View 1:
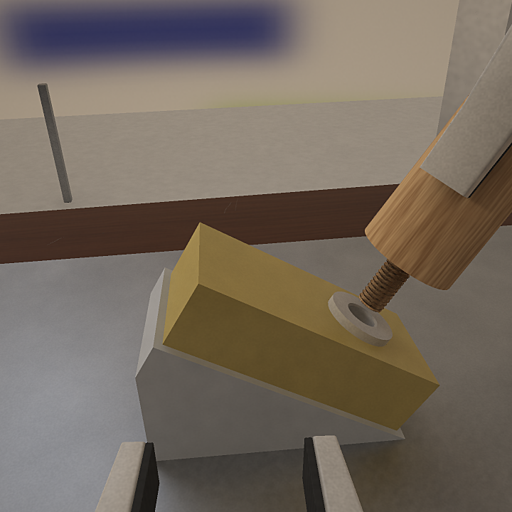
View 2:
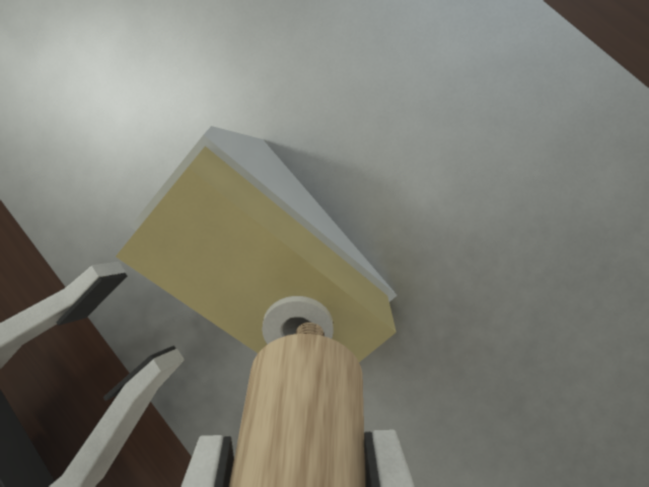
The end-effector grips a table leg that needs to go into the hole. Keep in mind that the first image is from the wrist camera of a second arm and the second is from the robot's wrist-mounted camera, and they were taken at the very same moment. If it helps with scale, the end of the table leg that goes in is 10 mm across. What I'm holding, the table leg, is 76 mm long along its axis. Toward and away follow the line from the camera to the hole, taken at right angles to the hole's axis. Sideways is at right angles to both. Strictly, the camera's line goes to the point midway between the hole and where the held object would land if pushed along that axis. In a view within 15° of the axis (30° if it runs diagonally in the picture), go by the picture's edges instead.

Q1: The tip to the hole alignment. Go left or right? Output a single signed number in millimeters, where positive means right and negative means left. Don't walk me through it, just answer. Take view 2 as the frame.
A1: -4.3
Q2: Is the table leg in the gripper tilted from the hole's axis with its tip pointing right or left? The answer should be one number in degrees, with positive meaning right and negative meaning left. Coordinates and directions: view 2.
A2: +2
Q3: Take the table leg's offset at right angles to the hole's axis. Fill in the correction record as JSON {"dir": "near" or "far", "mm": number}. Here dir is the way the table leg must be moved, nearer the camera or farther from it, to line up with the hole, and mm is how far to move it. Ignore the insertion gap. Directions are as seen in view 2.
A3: {"dir": "far", "mm": 1.7}
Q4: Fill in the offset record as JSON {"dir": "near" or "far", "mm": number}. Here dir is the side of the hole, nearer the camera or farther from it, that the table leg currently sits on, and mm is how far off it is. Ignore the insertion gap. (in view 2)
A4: {"dir": "near", "mm": 1.7}
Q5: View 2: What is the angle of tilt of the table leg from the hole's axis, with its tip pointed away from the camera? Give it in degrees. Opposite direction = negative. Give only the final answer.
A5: -1
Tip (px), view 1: (369, 303)
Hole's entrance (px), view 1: (362, 314)
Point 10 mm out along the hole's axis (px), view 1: (379, 293)
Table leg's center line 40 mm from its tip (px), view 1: (441, 213)
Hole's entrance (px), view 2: (297, 330)
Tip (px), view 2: (310, 333)
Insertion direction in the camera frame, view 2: [0.00, -0.47, 0.89]
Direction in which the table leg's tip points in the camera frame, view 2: [0.03, -0.47, 0.88]
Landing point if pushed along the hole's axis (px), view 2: (310, 327)
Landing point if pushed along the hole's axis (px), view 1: (364, 310)
